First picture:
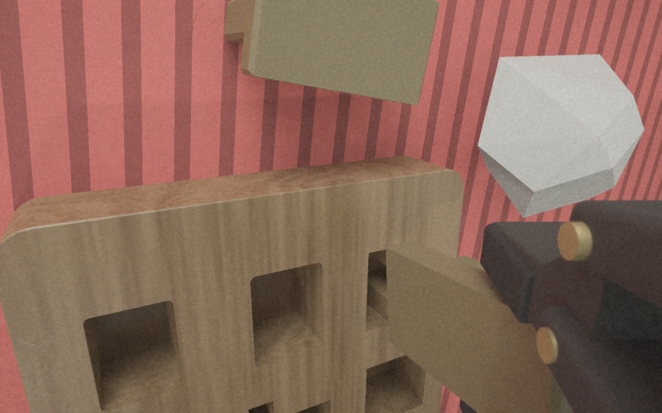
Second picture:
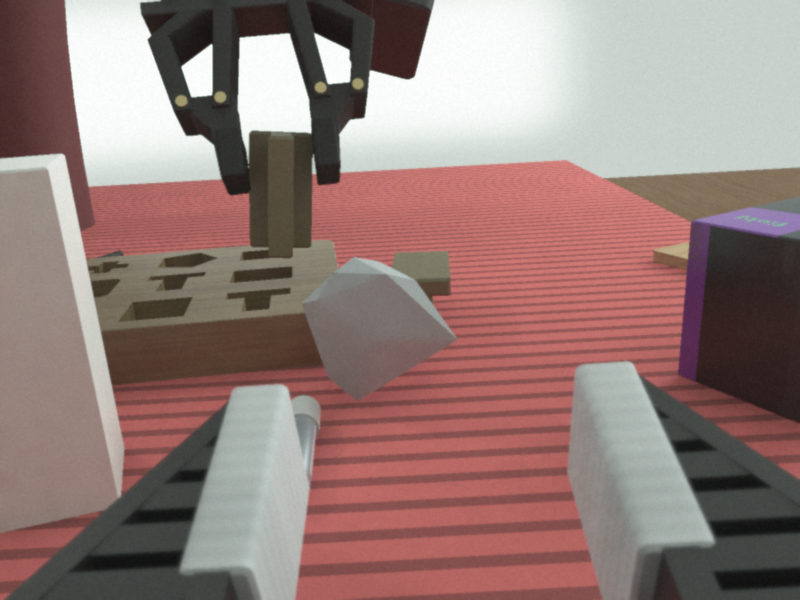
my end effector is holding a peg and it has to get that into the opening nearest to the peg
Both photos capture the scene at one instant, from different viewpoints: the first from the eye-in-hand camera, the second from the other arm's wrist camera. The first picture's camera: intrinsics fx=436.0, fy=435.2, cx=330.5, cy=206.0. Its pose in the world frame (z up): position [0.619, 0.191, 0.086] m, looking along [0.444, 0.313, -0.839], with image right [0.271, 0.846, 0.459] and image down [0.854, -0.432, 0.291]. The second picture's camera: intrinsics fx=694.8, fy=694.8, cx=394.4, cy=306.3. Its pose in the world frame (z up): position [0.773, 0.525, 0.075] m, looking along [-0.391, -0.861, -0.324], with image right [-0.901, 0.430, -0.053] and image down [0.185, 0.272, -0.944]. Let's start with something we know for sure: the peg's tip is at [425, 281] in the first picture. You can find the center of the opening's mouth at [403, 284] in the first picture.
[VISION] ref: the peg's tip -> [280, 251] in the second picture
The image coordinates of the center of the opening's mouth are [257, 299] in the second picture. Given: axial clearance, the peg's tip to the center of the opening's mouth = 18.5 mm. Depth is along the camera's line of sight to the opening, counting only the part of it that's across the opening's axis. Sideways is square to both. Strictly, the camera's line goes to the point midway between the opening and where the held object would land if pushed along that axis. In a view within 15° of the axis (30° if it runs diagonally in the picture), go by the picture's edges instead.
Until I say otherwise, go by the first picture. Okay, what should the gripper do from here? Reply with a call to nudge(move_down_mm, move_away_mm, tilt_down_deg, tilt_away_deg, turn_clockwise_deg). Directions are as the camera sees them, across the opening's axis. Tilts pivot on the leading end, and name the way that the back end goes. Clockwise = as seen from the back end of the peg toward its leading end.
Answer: nudge(4.3, 13.1, 5, 4, 1)
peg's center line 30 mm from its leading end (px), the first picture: [516, 329]
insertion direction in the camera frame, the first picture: [-0.46, -0.29, 0.84]
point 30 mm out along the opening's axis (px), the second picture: [248, 230]
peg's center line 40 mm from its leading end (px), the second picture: [280, 156]
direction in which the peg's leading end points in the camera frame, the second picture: [-0.05, 0.95, 0.31]
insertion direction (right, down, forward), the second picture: [0.05, 0.94, 0.32]
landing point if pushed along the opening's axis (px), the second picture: [285, 292]
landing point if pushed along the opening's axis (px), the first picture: [386, 255]
